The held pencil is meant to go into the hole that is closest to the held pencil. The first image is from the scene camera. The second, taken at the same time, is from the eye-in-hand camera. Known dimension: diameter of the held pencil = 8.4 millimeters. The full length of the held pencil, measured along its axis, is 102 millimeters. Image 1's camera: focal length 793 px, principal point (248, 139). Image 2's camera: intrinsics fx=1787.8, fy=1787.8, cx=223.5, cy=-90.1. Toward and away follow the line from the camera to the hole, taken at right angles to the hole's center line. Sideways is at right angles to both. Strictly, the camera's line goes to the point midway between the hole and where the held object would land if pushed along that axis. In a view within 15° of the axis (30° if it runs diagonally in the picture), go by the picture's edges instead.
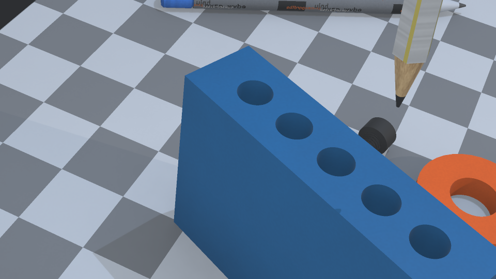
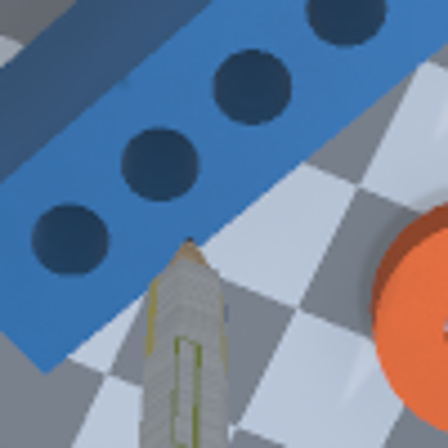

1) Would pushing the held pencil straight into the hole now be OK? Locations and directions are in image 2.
Not yet. Tilt the held pencil's rear end 4° to the far side, pivoting on its leading end. Shift the held pencil 4 mm left and 3 mm to the far side. Then push it straight in.
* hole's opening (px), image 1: (381, 200)
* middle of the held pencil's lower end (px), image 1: (397, 106)
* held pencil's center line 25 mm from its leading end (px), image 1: (419, 16)
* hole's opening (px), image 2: (160, 164)
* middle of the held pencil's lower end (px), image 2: (189, 240)
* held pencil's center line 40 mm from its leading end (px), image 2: (185, 398)
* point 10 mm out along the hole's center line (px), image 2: (157, 196)
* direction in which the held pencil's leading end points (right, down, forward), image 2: [-0.01, -0.18, 0.98]
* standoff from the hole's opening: 28 mm
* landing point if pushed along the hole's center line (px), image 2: (193, 148)
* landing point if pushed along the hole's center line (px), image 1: (370, 186)
